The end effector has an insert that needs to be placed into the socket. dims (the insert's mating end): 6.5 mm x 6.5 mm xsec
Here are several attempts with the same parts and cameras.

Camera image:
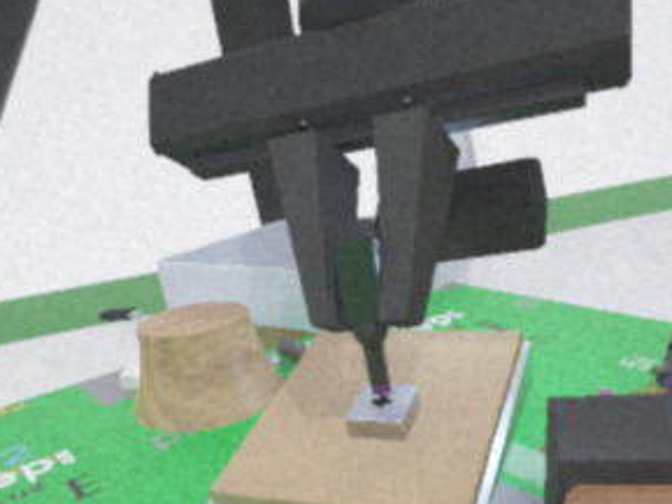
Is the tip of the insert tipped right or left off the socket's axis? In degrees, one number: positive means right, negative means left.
0
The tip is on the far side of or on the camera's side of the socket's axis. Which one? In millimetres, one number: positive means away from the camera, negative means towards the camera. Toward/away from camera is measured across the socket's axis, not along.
-1
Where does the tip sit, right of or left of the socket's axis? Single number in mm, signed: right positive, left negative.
1
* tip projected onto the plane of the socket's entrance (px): [384, 402]

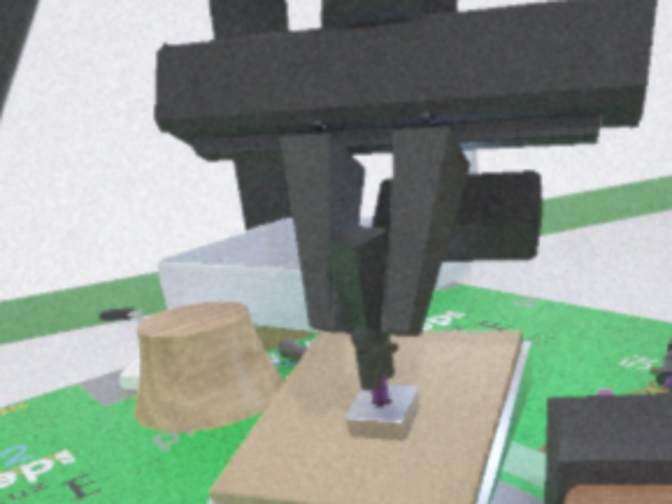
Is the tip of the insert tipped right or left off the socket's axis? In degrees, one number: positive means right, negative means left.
-2
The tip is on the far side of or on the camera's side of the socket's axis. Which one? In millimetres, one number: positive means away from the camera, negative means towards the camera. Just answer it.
2
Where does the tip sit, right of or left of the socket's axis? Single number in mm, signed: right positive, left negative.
0
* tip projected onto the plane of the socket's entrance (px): [380, 398]

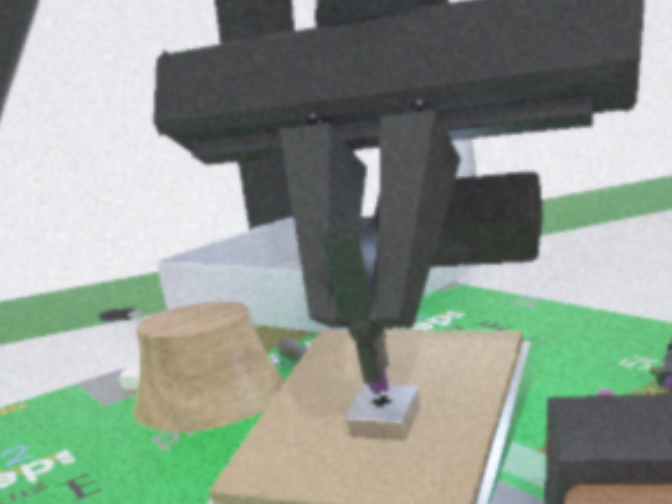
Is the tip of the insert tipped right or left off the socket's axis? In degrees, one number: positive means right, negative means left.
0
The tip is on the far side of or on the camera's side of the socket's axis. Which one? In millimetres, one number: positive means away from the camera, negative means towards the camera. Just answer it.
0
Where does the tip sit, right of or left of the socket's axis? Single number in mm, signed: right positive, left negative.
0
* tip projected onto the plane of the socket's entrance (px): [381, 401]

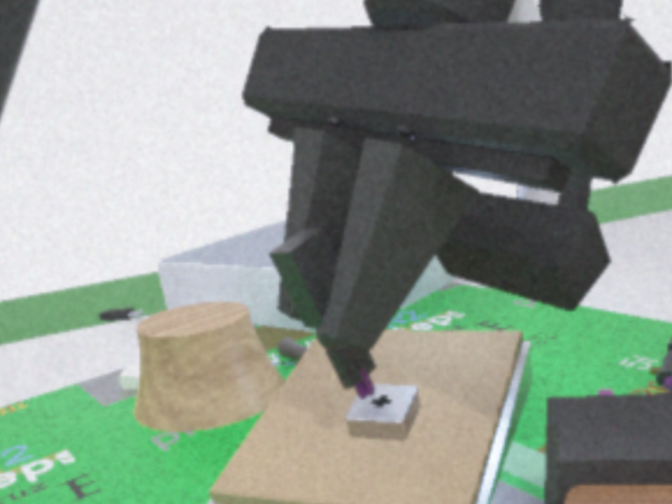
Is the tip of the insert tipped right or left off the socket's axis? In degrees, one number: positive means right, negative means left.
12
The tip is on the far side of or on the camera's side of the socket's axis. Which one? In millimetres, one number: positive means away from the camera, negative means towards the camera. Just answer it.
2
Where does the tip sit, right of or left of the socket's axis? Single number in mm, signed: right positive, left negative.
-4
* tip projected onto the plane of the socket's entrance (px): [369, 400]

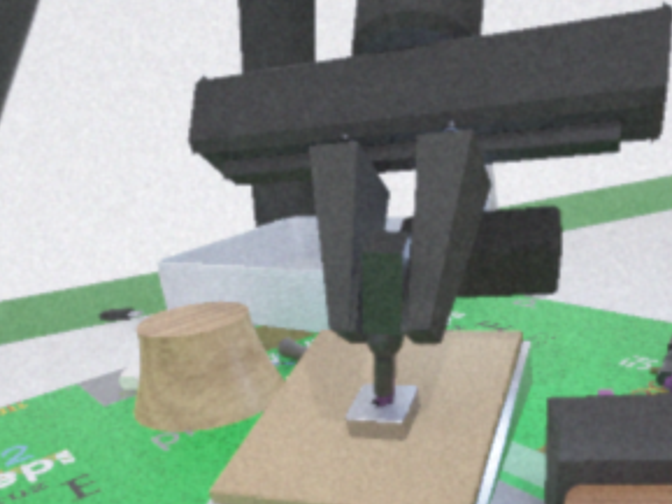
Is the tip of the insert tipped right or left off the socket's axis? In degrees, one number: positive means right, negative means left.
-9
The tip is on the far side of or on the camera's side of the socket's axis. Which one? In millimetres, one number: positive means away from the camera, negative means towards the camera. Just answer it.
-1
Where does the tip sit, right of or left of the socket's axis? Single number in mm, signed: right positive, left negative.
1
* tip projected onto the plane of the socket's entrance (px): [385, 403]

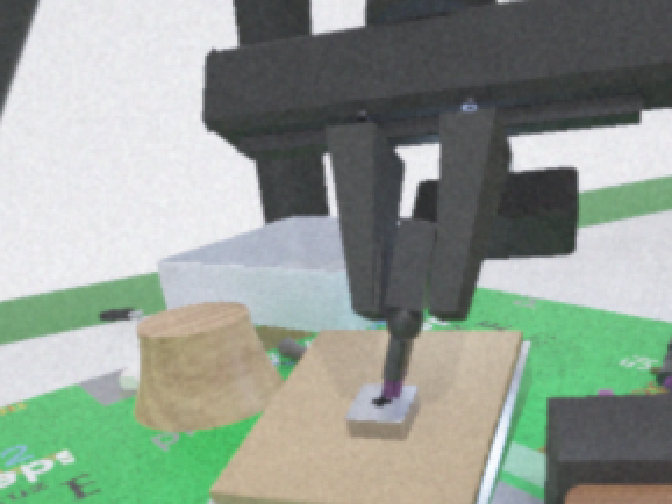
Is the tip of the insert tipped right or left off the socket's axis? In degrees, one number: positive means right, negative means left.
-20
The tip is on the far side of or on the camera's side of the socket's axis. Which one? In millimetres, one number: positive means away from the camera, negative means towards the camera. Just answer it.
-1
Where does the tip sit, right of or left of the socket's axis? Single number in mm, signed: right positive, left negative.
3
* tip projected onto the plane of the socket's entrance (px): [391, 402]

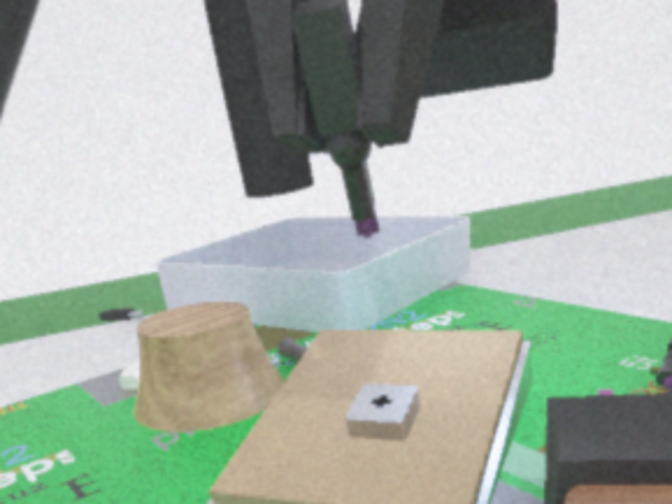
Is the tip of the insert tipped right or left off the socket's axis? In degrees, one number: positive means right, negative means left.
2
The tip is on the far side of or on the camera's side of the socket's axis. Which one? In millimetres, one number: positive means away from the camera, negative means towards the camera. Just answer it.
-2
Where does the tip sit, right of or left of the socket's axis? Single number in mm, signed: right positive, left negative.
5
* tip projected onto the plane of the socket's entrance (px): [397, 401]

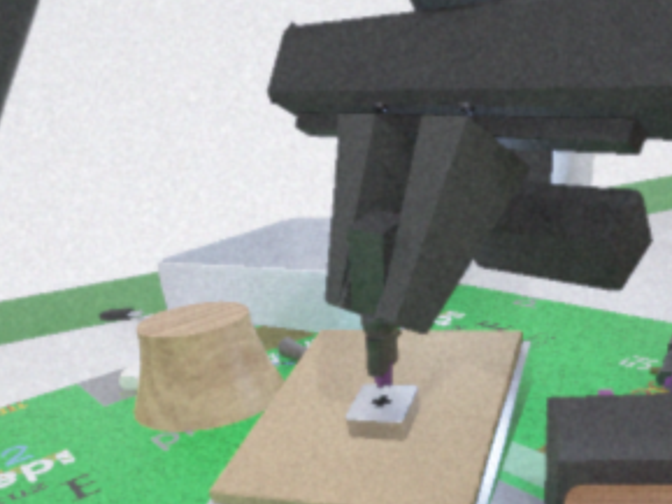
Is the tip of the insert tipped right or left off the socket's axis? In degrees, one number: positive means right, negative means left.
-7
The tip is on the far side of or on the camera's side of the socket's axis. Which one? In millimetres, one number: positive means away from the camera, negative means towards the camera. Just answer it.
4
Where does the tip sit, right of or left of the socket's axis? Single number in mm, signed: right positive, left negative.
2
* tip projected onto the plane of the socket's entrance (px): [385, 394]
